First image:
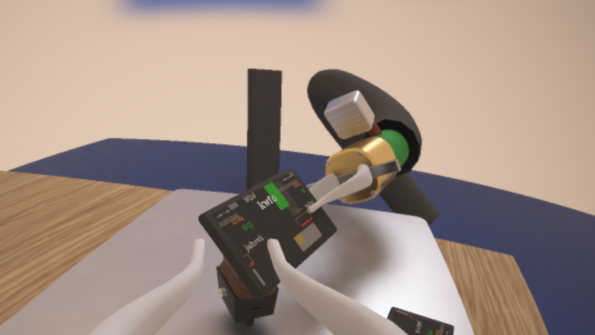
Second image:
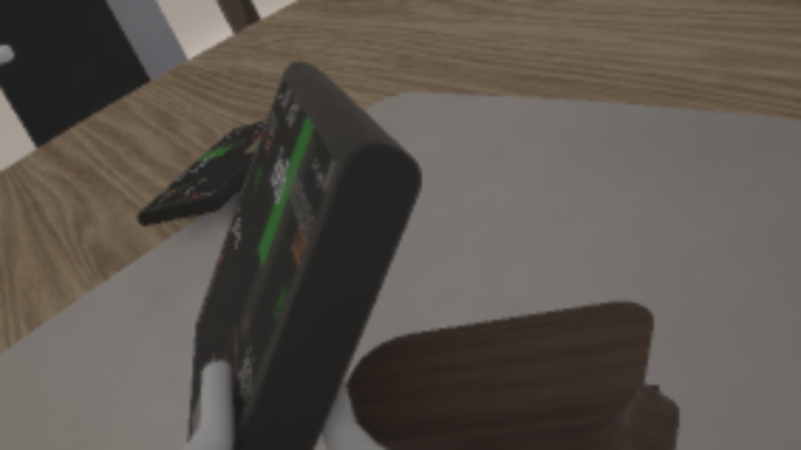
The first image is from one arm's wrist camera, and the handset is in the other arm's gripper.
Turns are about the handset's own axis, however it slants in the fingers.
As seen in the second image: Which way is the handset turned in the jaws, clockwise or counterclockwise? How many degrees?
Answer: clockwise, 19 deg
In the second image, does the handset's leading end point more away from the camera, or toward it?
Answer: away
